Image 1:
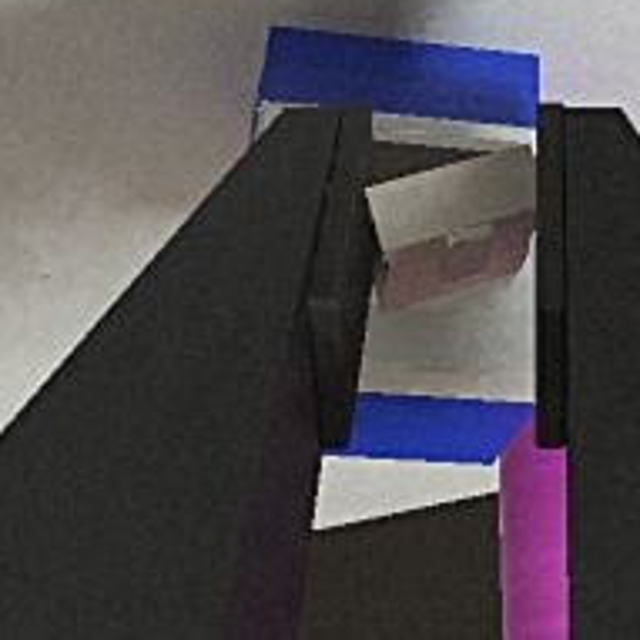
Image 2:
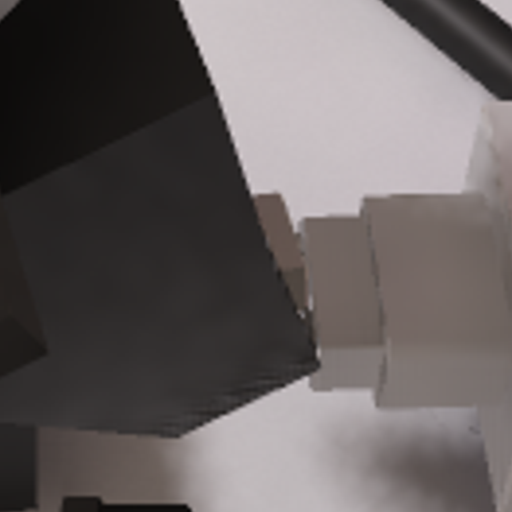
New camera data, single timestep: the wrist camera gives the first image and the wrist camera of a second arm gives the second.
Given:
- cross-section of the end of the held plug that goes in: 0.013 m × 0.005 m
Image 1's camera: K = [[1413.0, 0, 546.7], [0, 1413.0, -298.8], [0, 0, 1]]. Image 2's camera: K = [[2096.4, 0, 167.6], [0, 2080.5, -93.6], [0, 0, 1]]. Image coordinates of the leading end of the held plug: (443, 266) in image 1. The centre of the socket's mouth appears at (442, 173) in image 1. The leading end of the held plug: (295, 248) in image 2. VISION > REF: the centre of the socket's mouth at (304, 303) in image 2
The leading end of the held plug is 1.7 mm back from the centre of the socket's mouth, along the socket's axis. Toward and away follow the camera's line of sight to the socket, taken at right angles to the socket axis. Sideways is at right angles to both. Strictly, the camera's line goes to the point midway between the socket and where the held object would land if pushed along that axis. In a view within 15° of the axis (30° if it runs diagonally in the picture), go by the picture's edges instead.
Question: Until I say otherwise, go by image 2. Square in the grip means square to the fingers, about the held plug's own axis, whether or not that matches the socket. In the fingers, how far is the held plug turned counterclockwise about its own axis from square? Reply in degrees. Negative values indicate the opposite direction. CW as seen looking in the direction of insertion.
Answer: +20.2

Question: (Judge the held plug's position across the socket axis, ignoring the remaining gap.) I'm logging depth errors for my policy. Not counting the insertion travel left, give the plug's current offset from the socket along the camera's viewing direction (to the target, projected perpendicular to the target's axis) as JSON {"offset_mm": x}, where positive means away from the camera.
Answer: {"offset_mm": -7.6}

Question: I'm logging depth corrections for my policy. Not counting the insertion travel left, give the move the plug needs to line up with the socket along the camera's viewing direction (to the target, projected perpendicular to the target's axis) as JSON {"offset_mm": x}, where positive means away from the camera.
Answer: {"offset_mm": 7.6}

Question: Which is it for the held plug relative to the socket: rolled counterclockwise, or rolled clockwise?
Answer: counterclockwise

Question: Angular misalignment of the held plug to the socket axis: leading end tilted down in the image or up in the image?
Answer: up

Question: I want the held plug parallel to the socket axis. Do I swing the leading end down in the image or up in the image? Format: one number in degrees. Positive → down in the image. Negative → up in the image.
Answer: +6.0

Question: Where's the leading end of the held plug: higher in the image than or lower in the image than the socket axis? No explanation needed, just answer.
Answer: higher

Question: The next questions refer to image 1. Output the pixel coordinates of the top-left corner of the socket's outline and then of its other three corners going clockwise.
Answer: (374, 139), (510, 153), (510, 207), (370, 194)

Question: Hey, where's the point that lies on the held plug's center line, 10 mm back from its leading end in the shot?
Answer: (454, 218)

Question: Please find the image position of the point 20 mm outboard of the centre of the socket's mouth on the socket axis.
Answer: (485, 77)

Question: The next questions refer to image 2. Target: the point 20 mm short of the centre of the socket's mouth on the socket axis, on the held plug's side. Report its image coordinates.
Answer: (109, 309)

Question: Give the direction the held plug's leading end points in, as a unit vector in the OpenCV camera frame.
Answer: [0.99, -0.12, 0.10]

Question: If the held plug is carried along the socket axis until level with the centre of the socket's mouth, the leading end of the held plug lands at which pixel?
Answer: (312, 248)

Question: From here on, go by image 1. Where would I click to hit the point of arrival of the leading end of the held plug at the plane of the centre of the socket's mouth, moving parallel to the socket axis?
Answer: (440, 273)

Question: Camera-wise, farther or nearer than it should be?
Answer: Nearer
